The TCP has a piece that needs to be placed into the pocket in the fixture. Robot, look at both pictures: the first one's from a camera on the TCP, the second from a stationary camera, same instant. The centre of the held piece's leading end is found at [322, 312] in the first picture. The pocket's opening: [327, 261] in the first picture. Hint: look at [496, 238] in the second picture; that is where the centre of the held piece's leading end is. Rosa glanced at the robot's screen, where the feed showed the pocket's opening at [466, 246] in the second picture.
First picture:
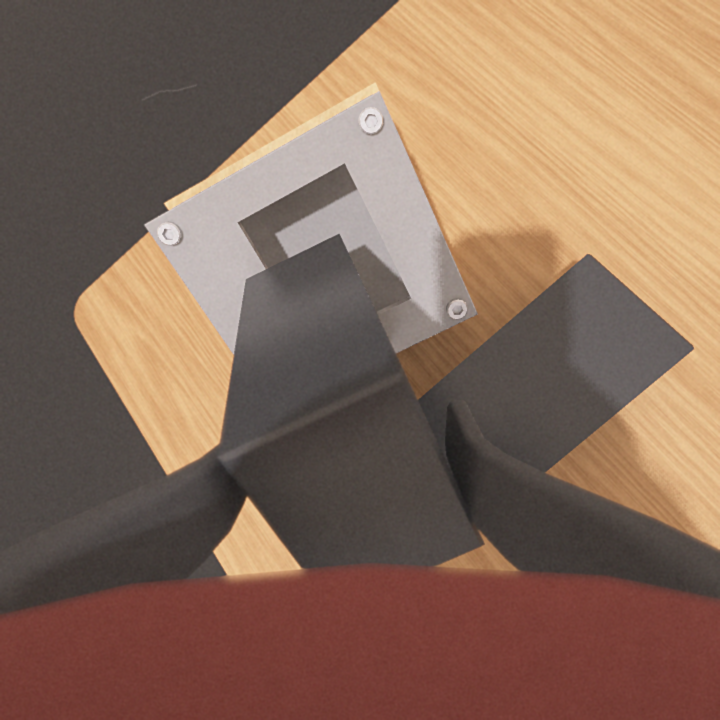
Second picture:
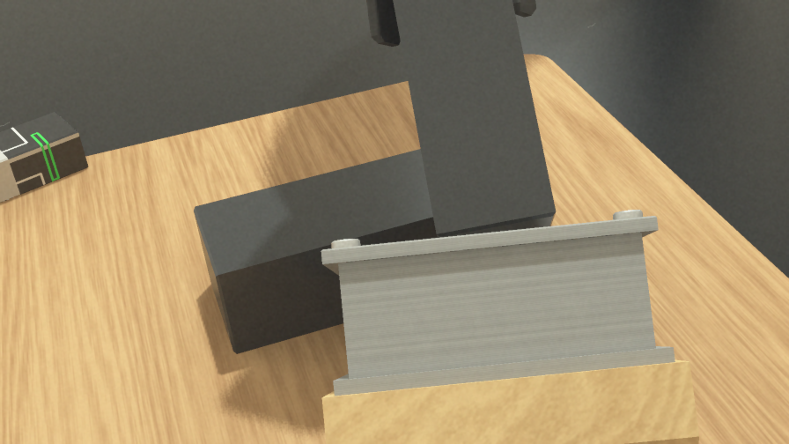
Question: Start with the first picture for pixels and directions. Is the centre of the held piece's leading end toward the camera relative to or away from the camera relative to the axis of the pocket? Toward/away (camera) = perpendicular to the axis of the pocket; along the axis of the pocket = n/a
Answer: away

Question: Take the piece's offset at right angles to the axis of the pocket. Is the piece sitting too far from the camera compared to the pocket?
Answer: Yes

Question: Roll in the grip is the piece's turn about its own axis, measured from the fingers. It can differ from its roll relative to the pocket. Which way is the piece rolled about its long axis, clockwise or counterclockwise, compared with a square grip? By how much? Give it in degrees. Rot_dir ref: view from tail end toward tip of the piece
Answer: counterclockwise, 24°

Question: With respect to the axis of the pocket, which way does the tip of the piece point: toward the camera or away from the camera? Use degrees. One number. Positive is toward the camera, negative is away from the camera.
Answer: 1

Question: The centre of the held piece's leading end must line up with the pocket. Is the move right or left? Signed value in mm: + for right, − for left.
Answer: 1

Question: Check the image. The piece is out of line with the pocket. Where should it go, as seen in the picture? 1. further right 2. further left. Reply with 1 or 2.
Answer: 1

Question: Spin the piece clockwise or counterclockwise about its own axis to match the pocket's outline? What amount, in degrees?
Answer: counterclockwise, 3°

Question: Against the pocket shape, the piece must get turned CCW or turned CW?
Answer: CCW
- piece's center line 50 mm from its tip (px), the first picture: [339, 390]
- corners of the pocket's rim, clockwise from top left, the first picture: [237, 222], [344, 163], [411, 298], [313, 347]
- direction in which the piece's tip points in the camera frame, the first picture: [-0.14, -0.44, 0.88]
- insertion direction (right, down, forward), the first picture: [-0.04, -0.43, 0.90]
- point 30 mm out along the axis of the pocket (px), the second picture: [454, 134]
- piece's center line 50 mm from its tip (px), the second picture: [462, 66]
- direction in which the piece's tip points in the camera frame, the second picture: [0.17, 0.97, -0.18]
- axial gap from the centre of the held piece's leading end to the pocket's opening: 3 mm
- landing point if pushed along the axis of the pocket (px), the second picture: [497, 247]
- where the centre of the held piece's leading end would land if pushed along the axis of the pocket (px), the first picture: [322, 309]
